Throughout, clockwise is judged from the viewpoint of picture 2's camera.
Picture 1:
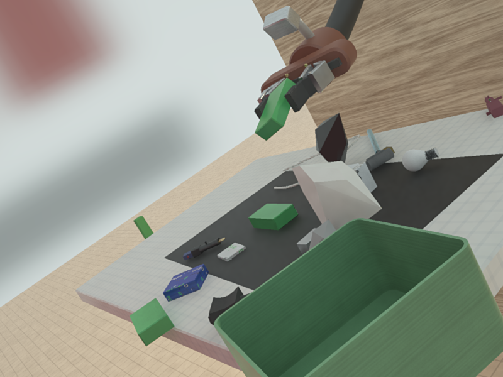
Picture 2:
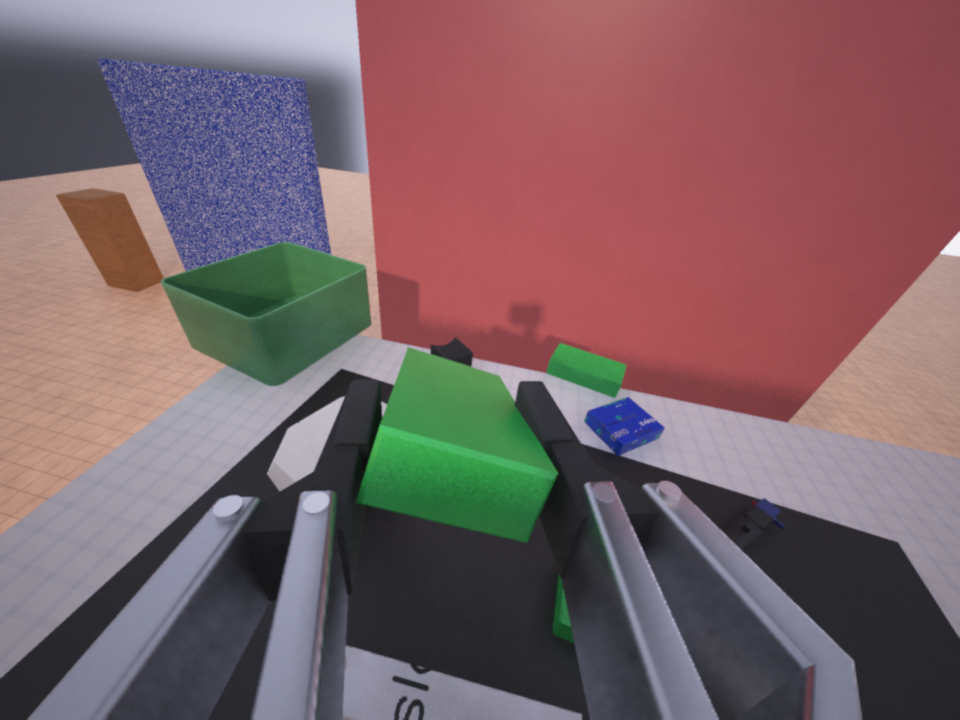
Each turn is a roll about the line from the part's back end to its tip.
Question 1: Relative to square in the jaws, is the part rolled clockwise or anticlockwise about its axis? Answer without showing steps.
clockwise

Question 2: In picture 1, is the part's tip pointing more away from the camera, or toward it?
toward
